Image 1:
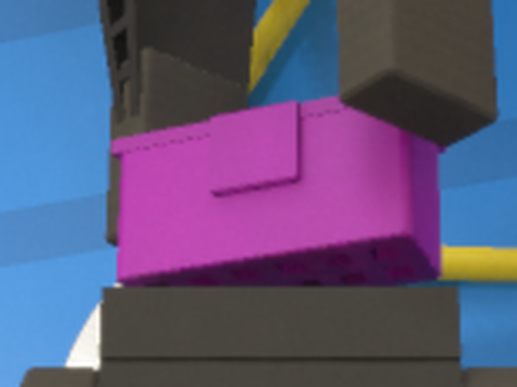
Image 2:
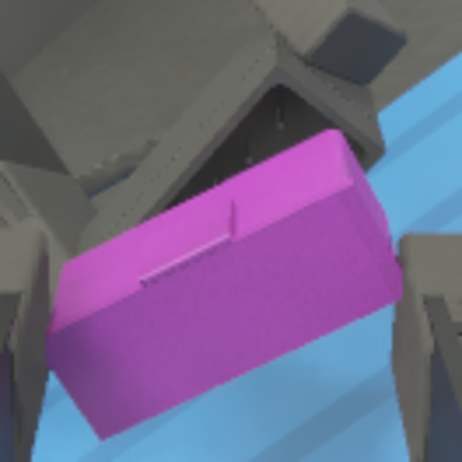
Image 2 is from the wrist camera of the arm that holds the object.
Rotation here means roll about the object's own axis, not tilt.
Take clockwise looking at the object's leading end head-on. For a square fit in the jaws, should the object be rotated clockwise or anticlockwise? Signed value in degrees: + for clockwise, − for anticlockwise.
-29.4

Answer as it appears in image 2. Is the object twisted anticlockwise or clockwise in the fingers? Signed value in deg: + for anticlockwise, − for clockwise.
29.4
